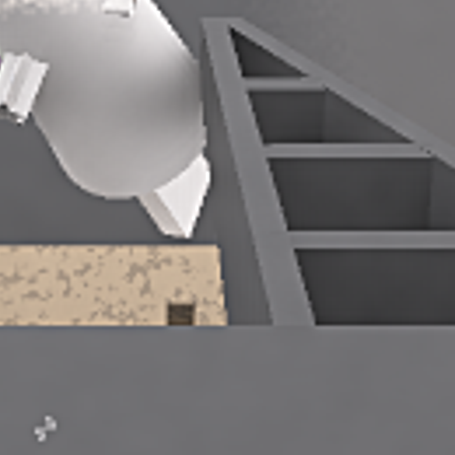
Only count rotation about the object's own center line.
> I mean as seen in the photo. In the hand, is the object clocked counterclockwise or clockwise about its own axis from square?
clockwise
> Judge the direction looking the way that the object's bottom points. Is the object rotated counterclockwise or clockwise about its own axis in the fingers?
clockwise
